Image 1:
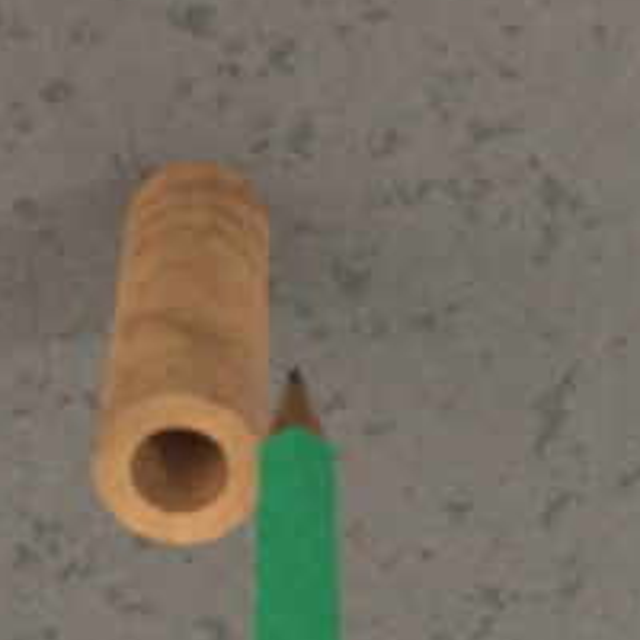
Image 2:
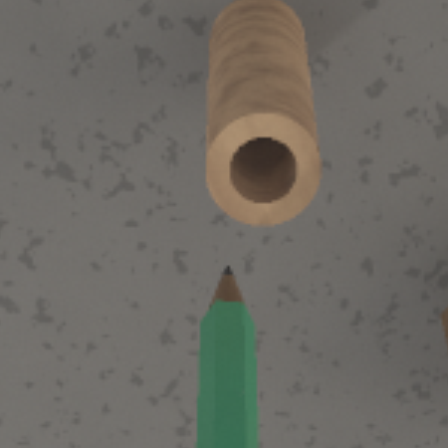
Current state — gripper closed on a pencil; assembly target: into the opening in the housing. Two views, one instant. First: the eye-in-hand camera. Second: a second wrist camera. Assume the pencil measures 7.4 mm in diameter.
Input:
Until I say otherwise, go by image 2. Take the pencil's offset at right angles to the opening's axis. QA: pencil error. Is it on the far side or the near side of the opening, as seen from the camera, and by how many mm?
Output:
Far side, 14.1 mm
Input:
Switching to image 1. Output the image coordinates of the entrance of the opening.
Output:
[179, 471]
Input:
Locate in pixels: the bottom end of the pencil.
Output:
[294, 370]
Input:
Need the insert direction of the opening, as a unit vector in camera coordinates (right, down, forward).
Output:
[-0.01, -0.61, 0.80]
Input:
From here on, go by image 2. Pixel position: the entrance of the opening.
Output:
[263, 170]
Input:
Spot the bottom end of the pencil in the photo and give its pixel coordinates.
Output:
[227, 268]
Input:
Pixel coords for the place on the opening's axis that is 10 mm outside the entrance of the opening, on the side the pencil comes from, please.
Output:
[264, 199]
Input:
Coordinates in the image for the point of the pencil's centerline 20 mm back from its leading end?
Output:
[227, 333]
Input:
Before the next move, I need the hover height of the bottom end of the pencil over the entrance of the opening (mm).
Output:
0.1
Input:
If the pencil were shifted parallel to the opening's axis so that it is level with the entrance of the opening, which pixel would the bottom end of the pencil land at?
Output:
[227, 267]
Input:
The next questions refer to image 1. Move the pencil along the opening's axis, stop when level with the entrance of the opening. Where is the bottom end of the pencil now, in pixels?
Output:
[294, 369]
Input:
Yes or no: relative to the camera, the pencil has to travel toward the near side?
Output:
No
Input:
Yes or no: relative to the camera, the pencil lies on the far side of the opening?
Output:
No
